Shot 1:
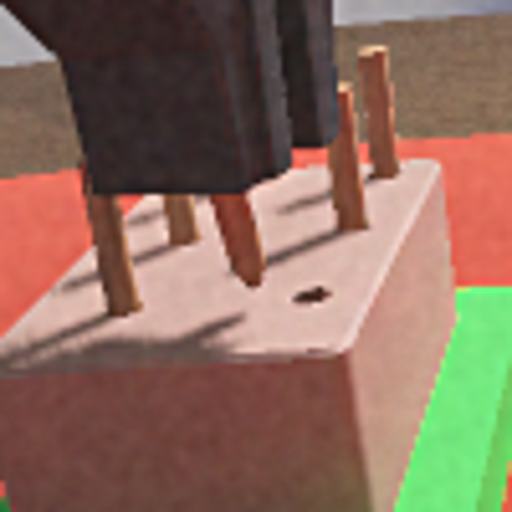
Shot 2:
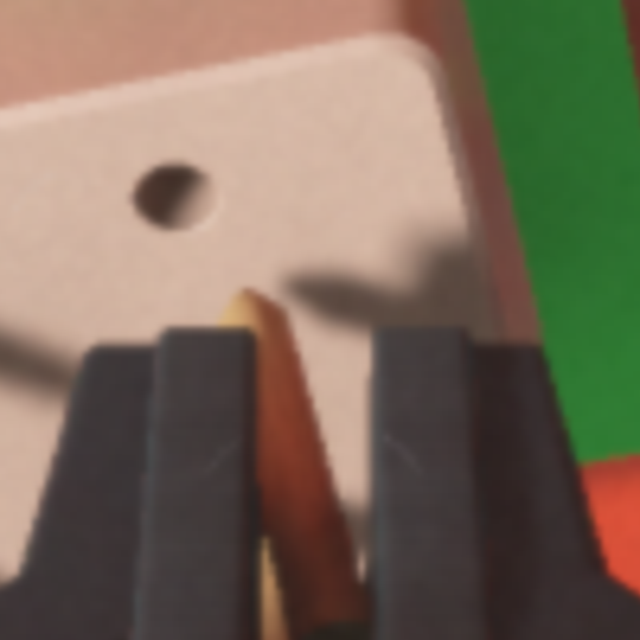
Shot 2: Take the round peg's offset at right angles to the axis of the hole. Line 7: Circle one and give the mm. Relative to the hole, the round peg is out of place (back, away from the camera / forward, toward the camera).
Back, away from the camera, 5.2 mm

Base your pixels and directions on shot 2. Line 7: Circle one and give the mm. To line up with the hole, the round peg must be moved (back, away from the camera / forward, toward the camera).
Forward, toward the camera, 5.2 mm

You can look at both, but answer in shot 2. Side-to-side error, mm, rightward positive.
4.6 mm

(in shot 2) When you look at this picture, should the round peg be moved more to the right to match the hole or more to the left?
left

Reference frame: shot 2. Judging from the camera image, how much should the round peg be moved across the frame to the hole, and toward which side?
4.6 mm toward the left

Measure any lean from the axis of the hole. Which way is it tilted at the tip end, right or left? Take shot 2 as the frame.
left

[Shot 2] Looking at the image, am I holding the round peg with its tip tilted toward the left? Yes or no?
Yes

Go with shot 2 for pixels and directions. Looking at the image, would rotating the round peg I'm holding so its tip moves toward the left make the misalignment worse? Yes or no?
Yes
